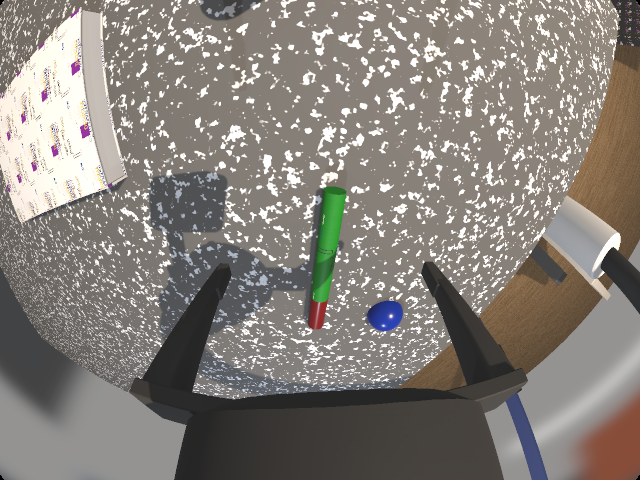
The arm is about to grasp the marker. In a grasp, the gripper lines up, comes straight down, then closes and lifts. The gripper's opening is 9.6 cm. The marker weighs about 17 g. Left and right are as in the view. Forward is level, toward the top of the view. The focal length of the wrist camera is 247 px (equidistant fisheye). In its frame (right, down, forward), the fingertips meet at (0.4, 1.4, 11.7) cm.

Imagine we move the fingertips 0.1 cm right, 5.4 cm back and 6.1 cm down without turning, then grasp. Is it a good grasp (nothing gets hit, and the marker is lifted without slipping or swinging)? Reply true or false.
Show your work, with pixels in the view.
Open fingertips: (266, 273) and (383, 272)
Their height above the table: 1.4 cm
Way in: clear.
The fingers overlap it by 0.2 cm from their tips.
They meet a corner or a slope.
That's too steep for friction to hold.
Answer: false

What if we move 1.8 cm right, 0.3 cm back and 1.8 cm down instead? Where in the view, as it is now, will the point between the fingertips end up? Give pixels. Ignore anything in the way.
(358, 252)

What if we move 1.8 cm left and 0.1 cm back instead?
(289, 272)

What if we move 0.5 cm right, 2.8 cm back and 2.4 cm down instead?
(333, 281)

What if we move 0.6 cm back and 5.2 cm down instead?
(324, 227)

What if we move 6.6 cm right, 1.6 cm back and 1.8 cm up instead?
(456, 311)

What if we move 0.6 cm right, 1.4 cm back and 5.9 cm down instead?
(333, 232)

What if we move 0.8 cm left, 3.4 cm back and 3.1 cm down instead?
(312, 280)

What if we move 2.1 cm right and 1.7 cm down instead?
(365, 249)
